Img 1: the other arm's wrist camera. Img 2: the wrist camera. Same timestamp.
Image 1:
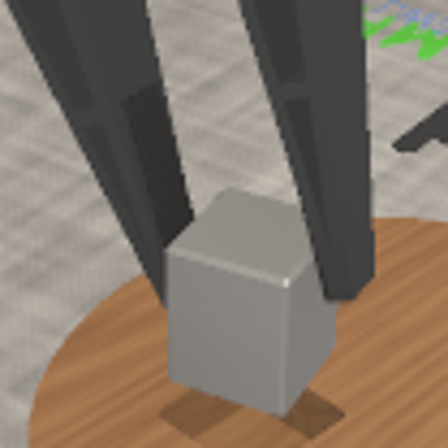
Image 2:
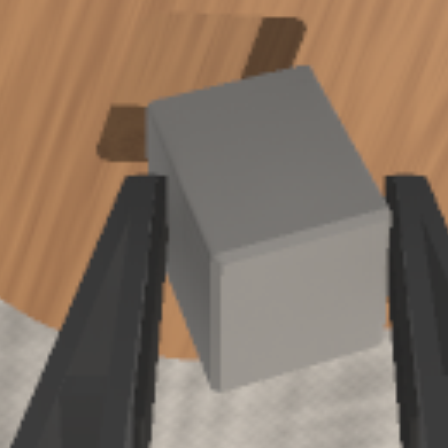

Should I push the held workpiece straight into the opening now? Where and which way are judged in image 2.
No. Twist the held workpiece 18° clockwise, as seen from its tail end. Then push it straight in.

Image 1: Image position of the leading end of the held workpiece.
(252, 366)

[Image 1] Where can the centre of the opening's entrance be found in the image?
(251, 413)

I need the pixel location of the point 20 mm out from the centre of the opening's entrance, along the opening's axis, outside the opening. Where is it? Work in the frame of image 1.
(254, 288)

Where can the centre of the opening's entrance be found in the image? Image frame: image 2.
(202, 89)

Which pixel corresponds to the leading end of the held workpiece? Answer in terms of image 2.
(227, 143)

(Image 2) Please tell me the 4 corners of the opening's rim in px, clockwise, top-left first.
(144, 10), (310, 18), (255, 162), (91, 160)

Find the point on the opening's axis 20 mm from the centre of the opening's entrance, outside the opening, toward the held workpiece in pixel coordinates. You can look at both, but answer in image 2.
(269, 234)

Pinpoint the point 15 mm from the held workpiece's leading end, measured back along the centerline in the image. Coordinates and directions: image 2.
(281, 258)

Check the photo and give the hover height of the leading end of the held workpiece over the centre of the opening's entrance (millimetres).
7.9

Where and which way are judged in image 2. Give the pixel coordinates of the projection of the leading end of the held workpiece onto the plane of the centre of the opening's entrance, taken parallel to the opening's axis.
(202, 89)

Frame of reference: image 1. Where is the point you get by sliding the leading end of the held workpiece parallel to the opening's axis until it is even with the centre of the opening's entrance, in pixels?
(251, 414)

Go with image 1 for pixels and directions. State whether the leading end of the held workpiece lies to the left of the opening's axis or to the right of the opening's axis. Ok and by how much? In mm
0.0 mm
